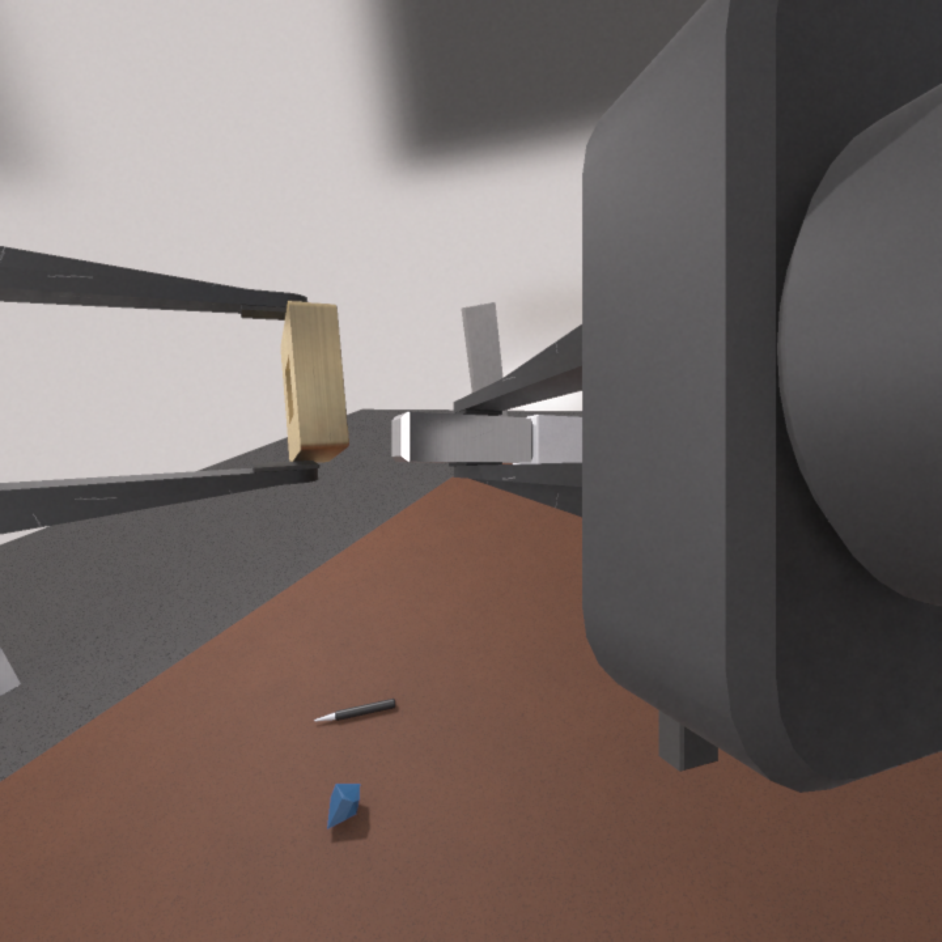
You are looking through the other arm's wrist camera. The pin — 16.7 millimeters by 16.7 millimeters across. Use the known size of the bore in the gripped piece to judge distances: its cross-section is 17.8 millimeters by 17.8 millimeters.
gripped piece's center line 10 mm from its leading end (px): (299, 391)
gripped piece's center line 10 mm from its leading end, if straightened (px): (299, 389)
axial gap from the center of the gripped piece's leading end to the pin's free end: 23 mm

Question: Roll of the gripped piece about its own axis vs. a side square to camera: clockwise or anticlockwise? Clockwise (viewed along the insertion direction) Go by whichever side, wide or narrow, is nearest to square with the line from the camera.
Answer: anticlockwise

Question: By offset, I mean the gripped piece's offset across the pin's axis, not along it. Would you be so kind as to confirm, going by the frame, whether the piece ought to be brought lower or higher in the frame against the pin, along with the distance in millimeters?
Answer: Lower, 14 mm

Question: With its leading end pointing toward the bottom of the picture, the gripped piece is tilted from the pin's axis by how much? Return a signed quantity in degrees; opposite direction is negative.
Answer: -4

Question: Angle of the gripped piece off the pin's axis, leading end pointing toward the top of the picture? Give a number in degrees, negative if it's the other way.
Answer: 4
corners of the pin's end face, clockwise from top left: (391, 421), (401, 417), (401, 455), (391, 456)

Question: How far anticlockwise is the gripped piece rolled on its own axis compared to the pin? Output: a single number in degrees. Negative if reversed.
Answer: 5
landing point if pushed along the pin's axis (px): (401, 395)
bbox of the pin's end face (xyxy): [391, 417, 401, 456]
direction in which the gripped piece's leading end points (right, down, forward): [0.91, -0.07, 0.41]

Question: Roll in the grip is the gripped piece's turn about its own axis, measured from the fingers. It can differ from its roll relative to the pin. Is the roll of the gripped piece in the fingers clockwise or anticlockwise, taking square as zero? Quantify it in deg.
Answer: anticlockwise, 11°

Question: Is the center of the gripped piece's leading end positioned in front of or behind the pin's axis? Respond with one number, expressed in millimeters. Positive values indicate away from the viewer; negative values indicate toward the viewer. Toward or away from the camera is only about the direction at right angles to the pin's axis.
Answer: -5

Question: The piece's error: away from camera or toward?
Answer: Toward the camera.
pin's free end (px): (396, 437)
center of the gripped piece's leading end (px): (332, 391)
